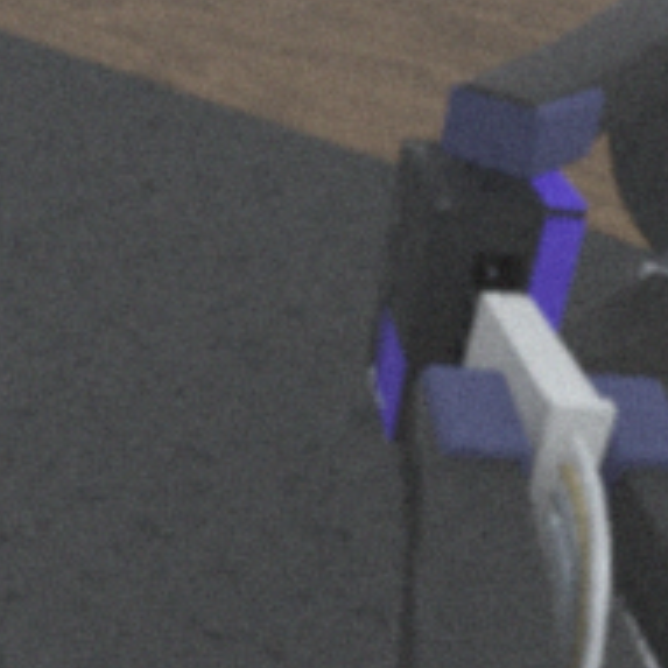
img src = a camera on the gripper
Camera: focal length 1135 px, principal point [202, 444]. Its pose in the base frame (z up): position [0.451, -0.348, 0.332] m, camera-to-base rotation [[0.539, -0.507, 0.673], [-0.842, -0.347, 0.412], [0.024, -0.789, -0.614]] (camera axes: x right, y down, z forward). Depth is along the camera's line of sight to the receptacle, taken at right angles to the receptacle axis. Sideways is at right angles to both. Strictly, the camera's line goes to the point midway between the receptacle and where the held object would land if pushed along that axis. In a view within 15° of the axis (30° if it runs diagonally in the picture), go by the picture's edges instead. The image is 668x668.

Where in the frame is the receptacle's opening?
[483, 333]
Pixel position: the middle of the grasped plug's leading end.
[484, 374]
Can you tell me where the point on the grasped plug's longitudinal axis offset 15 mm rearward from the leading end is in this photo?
[517, 436]
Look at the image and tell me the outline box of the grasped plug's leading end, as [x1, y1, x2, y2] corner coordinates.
[444, 292, 528, 450]
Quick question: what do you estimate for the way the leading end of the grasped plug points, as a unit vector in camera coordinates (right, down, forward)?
[-0.02, -0.50, 0.86]
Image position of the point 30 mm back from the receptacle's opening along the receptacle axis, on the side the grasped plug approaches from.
[549, 473]
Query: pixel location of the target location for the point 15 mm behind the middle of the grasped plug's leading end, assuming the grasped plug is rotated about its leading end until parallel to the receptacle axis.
[515, 443]
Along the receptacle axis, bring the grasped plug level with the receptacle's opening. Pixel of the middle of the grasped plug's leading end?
[474, 351]
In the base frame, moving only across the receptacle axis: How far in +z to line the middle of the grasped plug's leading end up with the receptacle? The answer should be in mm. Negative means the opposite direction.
2.5
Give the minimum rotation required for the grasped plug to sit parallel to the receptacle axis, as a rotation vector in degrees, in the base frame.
[2, -3, 0]
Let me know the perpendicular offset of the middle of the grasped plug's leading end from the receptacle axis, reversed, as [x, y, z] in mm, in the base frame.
[0.6, -0.5, 2.5]
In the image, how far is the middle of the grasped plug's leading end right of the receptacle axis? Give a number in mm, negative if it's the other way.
-1.9
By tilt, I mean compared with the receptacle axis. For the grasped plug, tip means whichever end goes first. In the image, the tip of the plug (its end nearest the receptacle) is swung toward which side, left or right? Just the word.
left
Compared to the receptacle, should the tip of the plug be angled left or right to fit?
Right.
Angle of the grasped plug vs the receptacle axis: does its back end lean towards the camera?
yes
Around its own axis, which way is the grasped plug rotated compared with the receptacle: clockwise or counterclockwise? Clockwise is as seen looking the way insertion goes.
clockwise
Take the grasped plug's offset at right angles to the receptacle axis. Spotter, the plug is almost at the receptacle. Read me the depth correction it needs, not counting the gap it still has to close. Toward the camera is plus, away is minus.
+1.8 mm
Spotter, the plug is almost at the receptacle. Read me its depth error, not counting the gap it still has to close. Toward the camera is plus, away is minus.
-1.8 mm
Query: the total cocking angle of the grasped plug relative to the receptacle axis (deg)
3 degrees
